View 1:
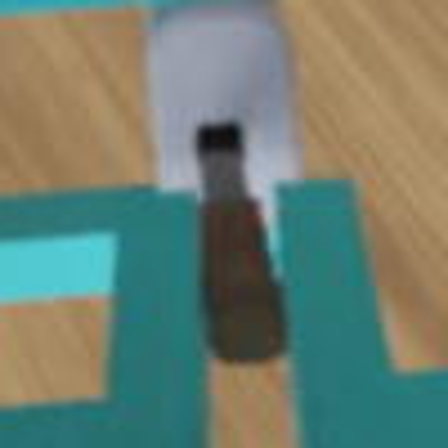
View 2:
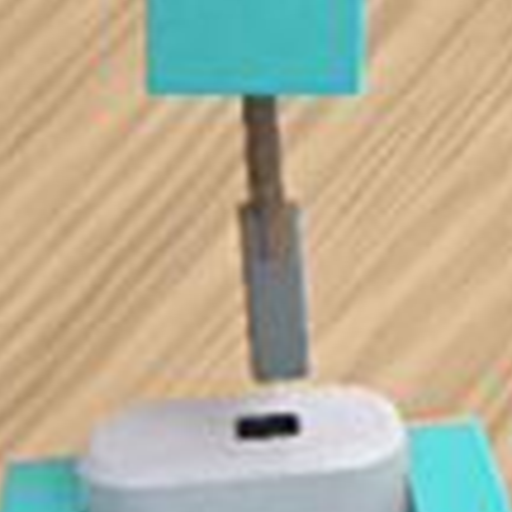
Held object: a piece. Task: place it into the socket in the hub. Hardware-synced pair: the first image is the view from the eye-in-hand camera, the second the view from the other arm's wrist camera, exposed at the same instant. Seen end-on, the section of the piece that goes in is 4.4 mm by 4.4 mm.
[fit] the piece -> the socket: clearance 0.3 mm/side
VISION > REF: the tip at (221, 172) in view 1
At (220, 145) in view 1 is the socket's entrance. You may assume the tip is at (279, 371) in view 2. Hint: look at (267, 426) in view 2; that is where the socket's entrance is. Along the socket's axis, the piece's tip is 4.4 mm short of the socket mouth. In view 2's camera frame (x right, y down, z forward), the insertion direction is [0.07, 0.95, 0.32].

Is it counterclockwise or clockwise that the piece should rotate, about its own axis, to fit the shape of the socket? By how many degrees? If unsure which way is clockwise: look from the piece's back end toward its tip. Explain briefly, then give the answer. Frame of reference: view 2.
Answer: Across its tip, its midline runs from (250, 374) to (309, 369)
Matched to the socket, that would run from (250, 374) to (309, 369)
So it's rolled about 0°
Answer: 0°
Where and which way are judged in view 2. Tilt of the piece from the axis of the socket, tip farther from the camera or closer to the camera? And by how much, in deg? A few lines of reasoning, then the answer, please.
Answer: Tip at (279, 371)
20 mm back along its center line: (259, 109)
If it were straight, that would be at (259, 110)
The difference has a component of 0.4 px farther from the camera
At about 3.31 px/mm, that's 0.4 / 3.31 = 0.1 mm
Its back end leans asin(0.1 / 20) = 0° that way
Answer: 0°
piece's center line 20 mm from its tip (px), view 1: (234, 250)
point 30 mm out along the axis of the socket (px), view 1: (238, 262)
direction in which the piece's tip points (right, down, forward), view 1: [-0.10, -0.28, 0.96]
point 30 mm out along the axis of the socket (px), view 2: (236, 33)
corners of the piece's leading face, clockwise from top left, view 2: (249, 363), (307, 358), (311, 379), (251, 385)
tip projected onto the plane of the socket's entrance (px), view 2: (284, 426)
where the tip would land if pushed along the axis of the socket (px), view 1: (219, 157)
